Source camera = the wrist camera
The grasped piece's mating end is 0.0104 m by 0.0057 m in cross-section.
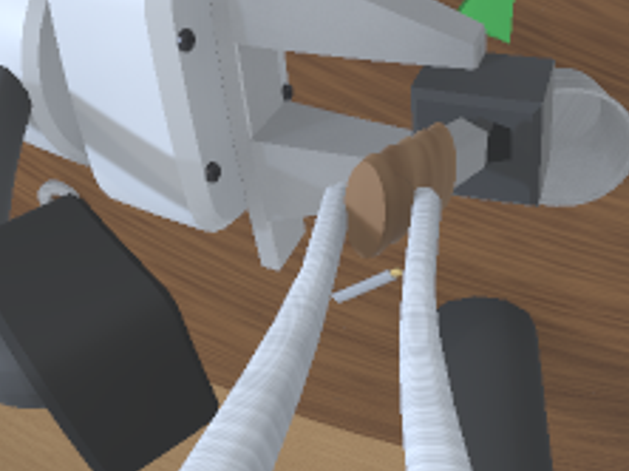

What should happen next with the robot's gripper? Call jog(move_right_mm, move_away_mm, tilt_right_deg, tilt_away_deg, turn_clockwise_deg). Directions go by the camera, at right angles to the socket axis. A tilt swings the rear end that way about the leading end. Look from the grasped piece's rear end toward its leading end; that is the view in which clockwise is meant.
jog(3.5, -0.3, 16, 14, 0)
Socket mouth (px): [494, 142]
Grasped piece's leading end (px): [473, 146]
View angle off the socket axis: 36.7°
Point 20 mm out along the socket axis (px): [470, 208]
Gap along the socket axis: 3 mm
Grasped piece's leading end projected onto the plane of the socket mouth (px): [476, 137]
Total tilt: 21.0°
